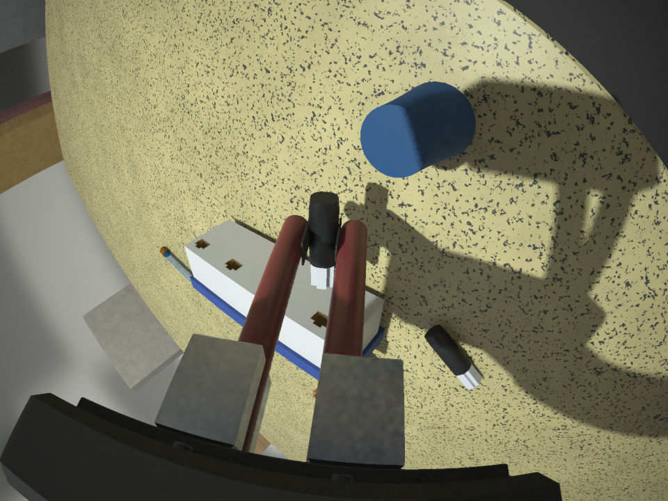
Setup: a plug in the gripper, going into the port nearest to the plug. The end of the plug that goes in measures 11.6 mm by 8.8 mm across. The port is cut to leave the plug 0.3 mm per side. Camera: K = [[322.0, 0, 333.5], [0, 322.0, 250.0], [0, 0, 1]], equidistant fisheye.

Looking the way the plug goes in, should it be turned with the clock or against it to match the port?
With it
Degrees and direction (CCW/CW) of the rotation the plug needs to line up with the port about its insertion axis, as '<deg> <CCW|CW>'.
30 CW
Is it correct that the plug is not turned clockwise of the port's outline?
Yes
